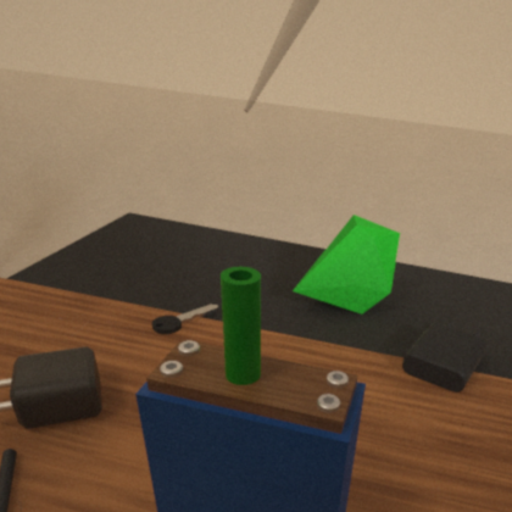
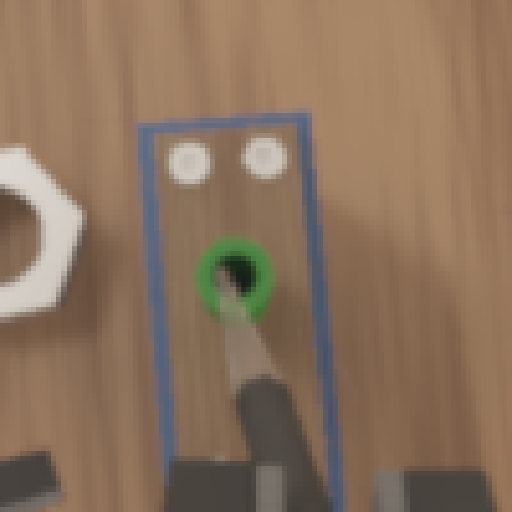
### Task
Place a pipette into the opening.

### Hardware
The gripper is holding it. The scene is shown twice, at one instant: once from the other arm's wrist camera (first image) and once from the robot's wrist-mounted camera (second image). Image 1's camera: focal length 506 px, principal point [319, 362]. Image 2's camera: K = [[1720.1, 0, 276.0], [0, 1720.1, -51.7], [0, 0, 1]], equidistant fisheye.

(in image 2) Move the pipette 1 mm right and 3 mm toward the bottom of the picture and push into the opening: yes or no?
No. That move goes the wrong way. Swing the pipette's back end 9 degrees left and 29 degrees toward the top of the picture, pivoting on its lower end. Shift the pipette 1 mm right and 3 mm toward the top of the picture. Then guide it straight in.
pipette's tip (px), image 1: [246, 111]
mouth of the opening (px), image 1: [240, 275]
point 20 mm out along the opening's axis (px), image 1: [239, 201]
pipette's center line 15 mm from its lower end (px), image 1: [281, 44]
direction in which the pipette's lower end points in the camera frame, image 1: [-0.56, 0.66, 0.50]
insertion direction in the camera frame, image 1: [-0.07, 0.81, 0.58]
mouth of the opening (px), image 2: [234, 276]
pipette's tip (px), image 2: [219, 271]
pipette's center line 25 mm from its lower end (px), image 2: [252, 372]
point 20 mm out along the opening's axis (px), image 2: [233, 262]
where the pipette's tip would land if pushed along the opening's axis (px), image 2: [224, 297]
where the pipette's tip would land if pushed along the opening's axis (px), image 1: [248, 279]
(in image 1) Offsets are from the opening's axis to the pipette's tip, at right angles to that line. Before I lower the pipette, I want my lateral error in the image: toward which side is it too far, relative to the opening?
The right.
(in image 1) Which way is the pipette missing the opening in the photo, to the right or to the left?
It's missing it to the right.
